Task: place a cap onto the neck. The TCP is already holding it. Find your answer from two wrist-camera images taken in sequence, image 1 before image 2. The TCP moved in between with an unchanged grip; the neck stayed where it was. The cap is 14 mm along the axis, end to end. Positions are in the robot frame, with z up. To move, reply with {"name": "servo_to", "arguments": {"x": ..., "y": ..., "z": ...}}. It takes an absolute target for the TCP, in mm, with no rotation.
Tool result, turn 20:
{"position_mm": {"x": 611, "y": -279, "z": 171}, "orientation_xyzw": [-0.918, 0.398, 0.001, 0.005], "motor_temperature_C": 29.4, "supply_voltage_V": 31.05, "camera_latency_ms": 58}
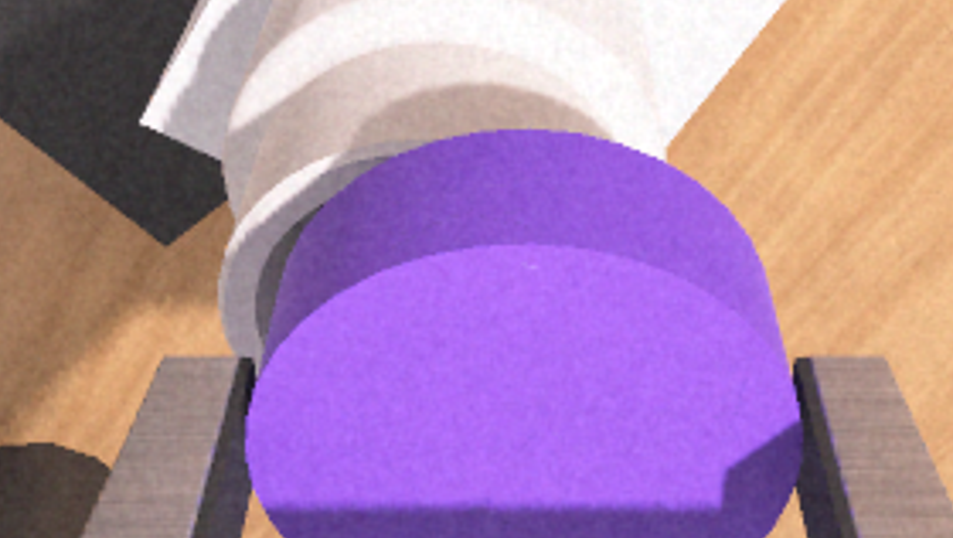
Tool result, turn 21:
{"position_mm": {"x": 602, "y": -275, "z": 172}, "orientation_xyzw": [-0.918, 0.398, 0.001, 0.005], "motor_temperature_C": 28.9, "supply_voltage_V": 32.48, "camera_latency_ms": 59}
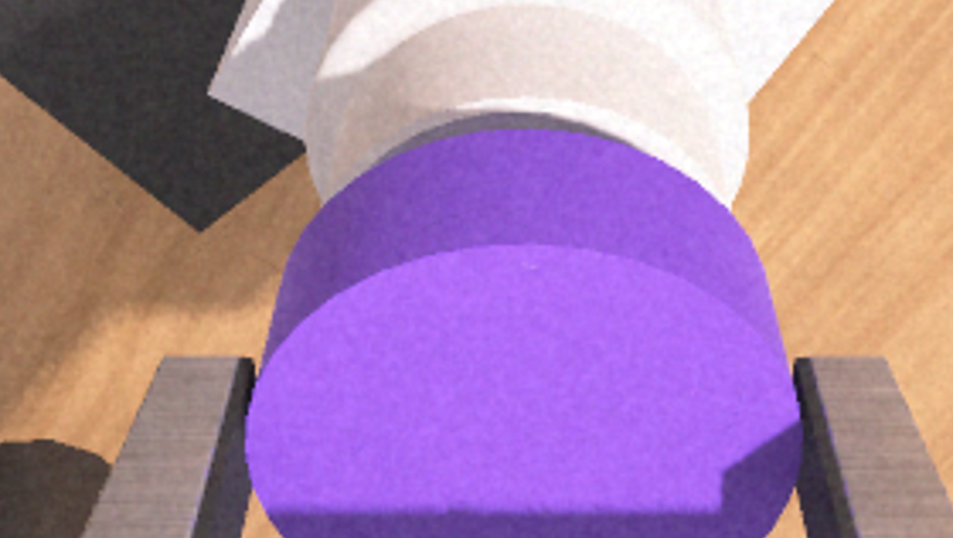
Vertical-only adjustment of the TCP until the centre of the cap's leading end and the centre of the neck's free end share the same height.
{"name": "servo_to", "arguments": {"x": 602, "y": -275, "z": 166}}

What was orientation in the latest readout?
[-0.918, 0.398, 0.001, 0.005]
